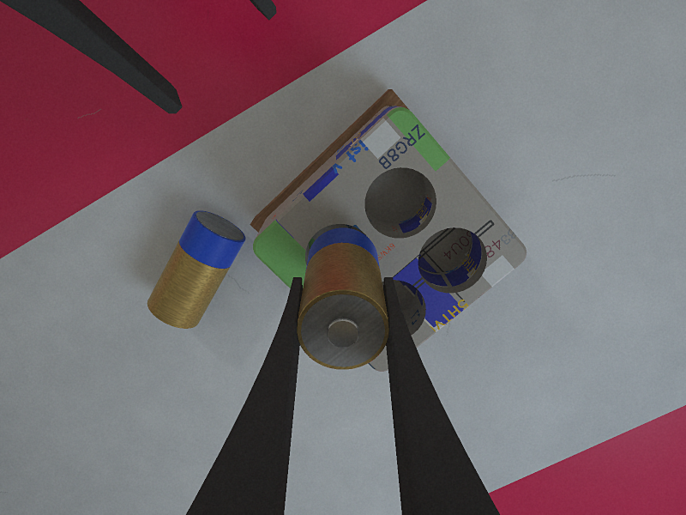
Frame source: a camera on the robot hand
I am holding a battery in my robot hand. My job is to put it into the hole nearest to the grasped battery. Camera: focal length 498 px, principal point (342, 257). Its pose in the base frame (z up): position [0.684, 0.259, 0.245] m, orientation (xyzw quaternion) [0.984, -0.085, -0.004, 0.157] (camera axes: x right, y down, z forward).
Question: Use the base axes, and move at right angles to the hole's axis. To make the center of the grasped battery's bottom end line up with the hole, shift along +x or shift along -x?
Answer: -x
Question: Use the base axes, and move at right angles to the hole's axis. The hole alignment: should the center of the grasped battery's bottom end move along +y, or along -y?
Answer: -y
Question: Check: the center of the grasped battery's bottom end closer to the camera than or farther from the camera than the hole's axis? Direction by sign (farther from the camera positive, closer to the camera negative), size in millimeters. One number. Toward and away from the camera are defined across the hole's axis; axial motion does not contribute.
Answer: -2
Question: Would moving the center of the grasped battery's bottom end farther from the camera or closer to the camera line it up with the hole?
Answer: Farther
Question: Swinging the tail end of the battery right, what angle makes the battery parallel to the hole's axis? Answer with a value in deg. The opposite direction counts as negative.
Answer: 1
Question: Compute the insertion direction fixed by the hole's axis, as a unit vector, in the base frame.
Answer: [0.00, 0.00, -1.00]
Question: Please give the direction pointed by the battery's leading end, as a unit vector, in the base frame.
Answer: [0.03, 0.08, -1.00]
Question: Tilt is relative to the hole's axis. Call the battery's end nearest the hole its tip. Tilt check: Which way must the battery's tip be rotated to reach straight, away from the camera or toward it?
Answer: The tip must be rotated 5° away from the camera.
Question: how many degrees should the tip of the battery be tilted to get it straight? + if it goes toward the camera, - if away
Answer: -5°
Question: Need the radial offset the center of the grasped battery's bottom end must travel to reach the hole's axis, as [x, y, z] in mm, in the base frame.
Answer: [-1.3, -1.7, 0.0]
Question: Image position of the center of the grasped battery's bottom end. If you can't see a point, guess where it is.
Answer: (342, 260)
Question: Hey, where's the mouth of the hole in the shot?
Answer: (339, 257)
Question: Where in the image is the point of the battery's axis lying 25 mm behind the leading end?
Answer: (342, 291)
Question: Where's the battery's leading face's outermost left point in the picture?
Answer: (308, 261)
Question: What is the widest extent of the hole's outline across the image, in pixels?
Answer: 69
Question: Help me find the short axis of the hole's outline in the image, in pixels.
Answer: 66
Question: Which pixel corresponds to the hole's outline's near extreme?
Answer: (338, 223)
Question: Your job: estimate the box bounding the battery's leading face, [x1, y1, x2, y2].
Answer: [308, 227, 377, 291]
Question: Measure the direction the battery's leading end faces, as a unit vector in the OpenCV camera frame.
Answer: [0.00, -0.39, 0.92]
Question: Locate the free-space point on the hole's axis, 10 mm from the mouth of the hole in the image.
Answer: (340, 266)
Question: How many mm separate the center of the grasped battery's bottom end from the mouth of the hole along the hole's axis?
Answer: 9 mm
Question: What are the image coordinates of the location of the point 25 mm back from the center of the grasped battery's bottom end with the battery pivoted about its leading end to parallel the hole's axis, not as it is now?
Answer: (344, 284)
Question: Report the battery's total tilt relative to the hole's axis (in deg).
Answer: 5
